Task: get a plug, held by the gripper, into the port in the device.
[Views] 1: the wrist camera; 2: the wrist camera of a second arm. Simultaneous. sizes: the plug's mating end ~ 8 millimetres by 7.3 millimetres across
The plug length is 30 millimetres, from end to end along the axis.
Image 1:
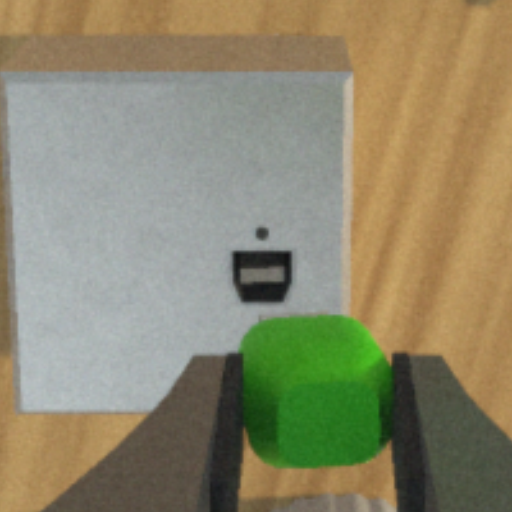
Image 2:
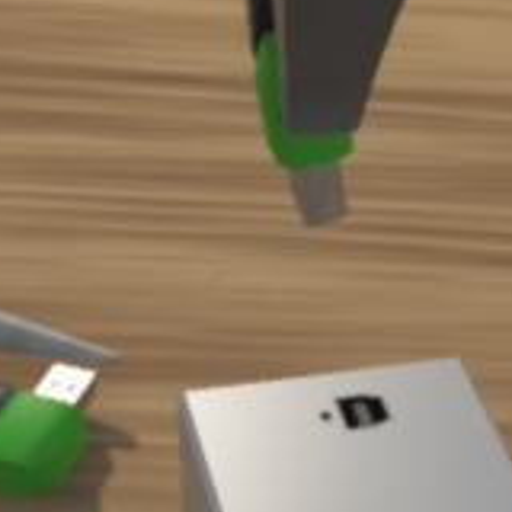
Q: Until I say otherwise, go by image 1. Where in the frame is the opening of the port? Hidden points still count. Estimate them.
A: [262, 277]
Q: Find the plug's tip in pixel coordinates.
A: [293, 343]
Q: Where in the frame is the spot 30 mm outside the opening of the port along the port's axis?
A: [260, 365]
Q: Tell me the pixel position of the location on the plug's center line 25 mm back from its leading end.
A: [322, 409]
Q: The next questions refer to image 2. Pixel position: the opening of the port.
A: [363, 411]
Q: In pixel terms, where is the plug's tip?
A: [322, 213]
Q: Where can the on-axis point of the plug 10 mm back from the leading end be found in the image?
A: [312, 158]
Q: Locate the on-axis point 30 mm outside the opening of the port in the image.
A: [369, 269]
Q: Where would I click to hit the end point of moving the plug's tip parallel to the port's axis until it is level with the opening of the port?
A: [318, 402]
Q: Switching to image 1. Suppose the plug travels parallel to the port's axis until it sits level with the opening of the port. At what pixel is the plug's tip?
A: [289, 231]
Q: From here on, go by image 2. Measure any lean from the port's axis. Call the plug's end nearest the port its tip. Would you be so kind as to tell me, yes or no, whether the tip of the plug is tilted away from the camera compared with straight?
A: No
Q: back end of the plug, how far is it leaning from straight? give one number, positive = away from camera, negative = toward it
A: +3°
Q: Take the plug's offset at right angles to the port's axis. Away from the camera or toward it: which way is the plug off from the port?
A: away
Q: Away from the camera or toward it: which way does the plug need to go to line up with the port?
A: toward
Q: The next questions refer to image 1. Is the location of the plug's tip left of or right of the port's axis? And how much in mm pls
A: Right, 4.0 mm
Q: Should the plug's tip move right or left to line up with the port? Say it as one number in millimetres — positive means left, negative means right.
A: 4.0
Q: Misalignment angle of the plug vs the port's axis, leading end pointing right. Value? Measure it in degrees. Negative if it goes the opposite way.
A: -6
